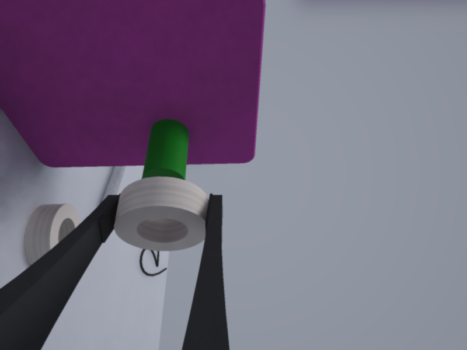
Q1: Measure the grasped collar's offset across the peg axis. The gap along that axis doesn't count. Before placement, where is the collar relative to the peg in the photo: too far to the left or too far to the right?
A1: It's too far to the right.

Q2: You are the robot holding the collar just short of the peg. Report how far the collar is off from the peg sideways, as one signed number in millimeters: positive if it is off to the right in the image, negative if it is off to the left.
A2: +1.9 mm

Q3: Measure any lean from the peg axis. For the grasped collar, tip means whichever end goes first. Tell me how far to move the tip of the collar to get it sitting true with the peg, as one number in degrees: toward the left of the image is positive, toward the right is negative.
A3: -2°

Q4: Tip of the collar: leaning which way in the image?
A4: Left

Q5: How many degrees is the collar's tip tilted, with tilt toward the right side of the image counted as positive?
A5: -2°

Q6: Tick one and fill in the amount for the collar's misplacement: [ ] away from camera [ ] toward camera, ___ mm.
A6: Toward camera, 5.0 mm

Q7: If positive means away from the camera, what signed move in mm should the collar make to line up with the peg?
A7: +5.0 mm
